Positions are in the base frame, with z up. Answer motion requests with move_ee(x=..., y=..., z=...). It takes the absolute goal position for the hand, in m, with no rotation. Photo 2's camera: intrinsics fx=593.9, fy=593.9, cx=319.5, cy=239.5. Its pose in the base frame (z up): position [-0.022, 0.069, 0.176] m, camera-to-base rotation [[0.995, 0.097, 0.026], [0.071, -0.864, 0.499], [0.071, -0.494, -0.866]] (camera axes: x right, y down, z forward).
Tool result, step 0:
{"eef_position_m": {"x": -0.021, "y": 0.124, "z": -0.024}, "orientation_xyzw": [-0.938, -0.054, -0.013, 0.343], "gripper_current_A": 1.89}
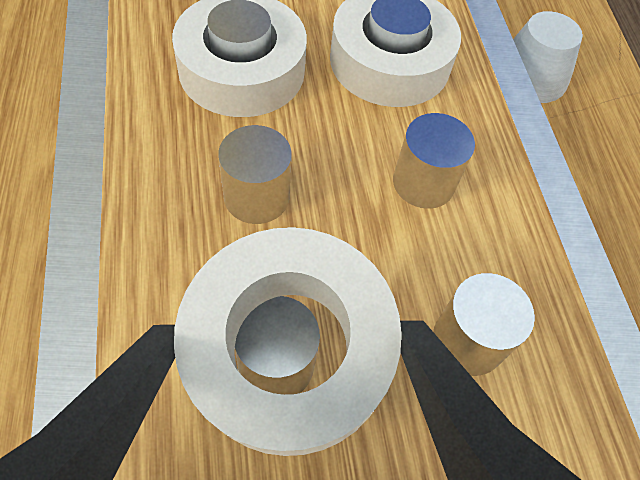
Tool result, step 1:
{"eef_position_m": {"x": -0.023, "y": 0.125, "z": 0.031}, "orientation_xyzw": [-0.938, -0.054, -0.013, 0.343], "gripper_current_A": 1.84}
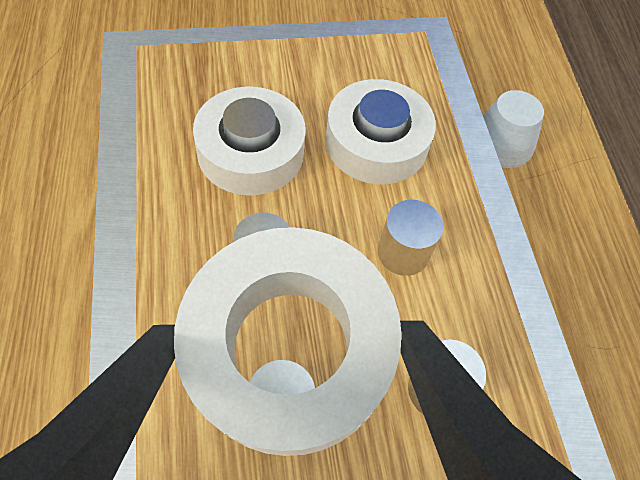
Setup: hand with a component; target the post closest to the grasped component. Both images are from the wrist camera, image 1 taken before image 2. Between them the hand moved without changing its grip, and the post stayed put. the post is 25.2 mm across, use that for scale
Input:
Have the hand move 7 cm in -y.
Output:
move_ee(x=-0.023, y=0.055, z=0.031)
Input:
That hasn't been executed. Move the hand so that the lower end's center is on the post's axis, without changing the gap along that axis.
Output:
move_ee(x=-0.025, y=0.131, z=0.031)
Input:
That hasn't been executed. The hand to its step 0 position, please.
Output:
move_ee(x=-0.021, y=0.124, z=-0.024)
